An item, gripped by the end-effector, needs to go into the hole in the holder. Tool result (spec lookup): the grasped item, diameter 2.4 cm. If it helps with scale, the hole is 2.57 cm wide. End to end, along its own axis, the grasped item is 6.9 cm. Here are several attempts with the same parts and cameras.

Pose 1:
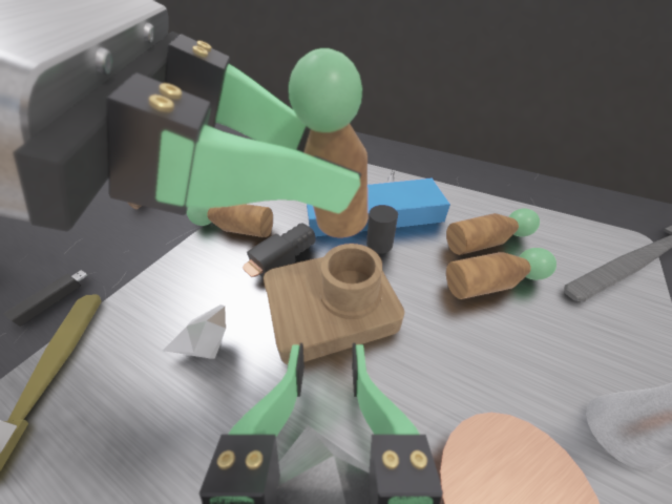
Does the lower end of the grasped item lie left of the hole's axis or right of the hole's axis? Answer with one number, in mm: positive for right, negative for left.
-5.0
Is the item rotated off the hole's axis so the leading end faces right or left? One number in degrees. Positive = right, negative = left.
4.4
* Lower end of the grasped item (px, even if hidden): [342, 217]
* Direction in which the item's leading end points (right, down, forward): [0.10, 0.53, 0.84]

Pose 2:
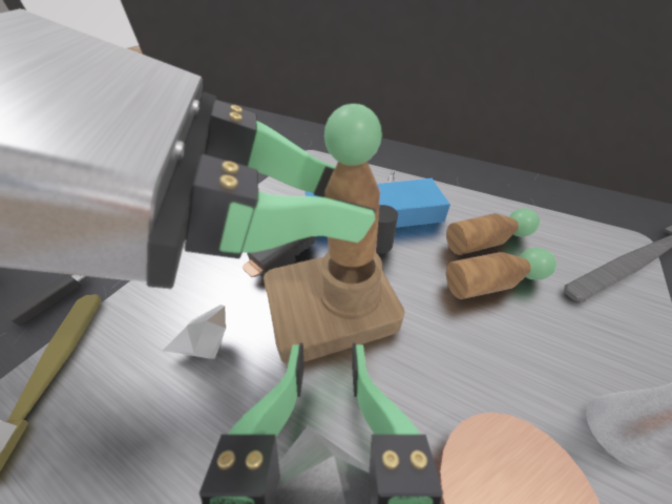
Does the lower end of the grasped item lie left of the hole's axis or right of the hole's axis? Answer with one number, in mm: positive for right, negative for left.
0.0
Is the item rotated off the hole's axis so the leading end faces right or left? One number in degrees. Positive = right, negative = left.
1.0
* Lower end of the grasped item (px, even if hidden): [352, 250]
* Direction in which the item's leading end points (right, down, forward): [0.03, 0.74, 0.67]
